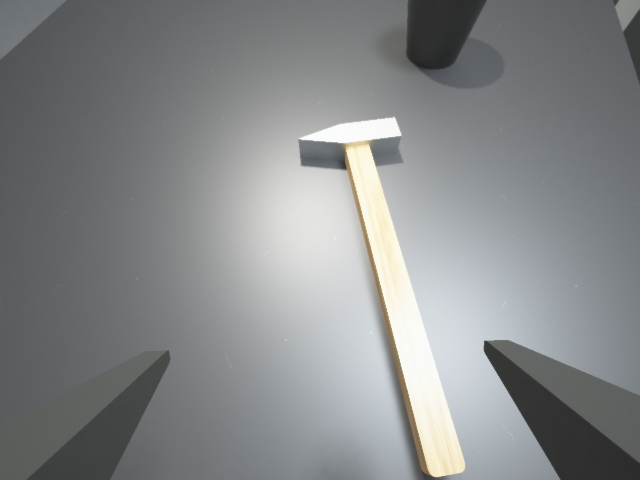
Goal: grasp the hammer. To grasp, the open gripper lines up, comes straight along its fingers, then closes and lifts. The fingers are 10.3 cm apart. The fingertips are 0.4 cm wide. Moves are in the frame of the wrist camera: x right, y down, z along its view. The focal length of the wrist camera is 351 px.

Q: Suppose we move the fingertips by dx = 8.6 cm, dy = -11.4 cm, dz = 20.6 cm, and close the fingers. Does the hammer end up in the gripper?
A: No.

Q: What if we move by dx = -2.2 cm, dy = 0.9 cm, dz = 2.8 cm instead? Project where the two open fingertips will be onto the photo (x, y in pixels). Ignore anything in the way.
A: [146, 354] and [398, 346]

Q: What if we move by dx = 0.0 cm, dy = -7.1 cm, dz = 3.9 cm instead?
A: [207, 165] and [442, 157]

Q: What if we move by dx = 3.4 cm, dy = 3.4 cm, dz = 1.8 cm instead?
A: [280, 428] and [553, 420]

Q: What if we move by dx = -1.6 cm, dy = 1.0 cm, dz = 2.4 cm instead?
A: [154, 360] and [414, 352]
